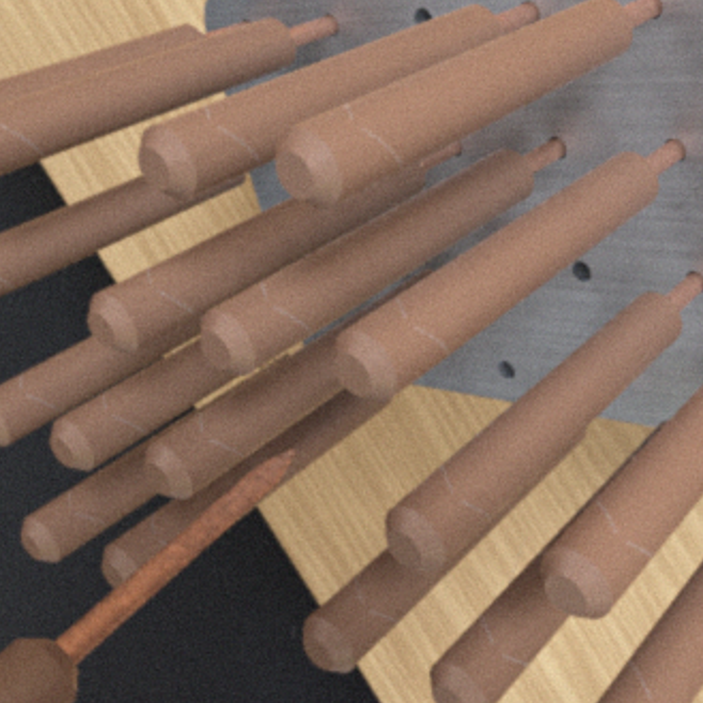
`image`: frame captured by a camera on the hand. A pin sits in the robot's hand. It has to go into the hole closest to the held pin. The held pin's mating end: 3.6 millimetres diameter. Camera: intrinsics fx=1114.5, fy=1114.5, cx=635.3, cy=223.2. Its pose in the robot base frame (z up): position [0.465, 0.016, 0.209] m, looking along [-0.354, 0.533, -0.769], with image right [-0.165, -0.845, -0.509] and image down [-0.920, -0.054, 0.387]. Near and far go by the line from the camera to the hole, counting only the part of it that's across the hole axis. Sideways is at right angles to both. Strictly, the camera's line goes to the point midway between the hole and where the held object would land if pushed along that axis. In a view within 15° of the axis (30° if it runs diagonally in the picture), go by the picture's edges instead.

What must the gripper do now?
Tilt the pin's back end 5 deg up in the image, pivoting on its leading end. Move the pin 4.6 mm down in the image and 2.7 mm closer to the camera. Then slide it straight in.
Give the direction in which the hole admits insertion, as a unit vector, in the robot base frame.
[0.00, 0.00, -1.00]
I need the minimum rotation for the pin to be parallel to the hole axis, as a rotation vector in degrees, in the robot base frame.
[-2, 4, 0]
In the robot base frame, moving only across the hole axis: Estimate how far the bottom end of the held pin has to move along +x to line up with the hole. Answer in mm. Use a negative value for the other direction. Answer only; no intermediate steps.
-2.4
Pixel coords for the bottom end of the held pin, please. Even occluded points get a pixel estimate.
(295, 449)
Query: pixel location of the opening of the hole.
(581, 271)
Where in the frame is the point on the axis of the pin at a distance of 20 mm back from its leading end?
(186, 545)
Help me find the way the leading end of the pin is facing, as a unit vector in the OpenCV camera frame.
[0.46, -0.46, 0.76]
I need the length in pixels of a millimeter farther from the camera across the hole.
3.9
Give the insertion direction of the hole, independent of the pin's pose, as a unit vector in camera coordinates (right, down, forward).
[0.51, -0.39, 0.77]
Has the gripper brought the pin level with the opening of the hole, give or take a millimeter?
no
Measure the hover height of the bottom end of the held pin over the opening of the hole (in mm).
65.8
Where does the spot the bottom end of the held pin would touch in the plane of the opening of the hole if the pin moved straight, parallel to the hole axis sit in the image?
(558, 257)
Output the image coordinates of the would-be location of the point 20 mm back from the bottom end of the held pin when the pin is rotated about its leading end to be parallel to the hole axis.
(178, 535)
